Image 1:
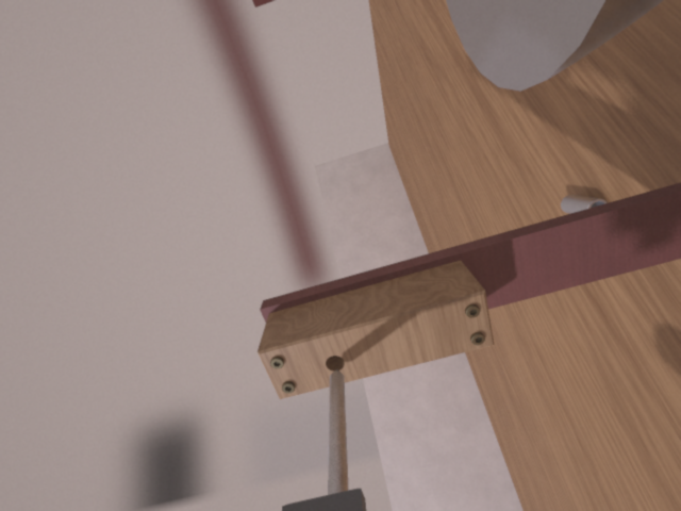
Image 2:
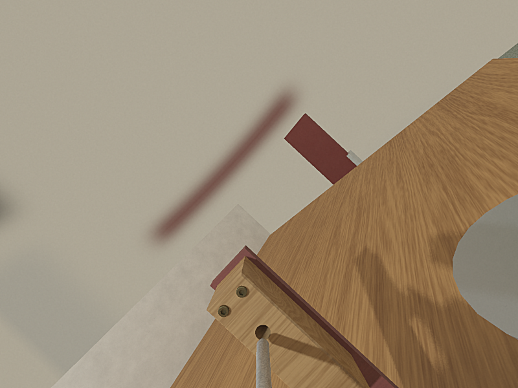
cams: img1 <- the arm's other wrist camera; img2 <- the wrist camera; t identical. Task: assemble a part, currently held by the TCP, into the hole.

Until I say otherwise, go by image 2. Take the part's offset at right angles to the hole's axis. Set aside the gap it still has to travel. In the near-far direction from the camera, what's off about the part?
It's too far from the camera.
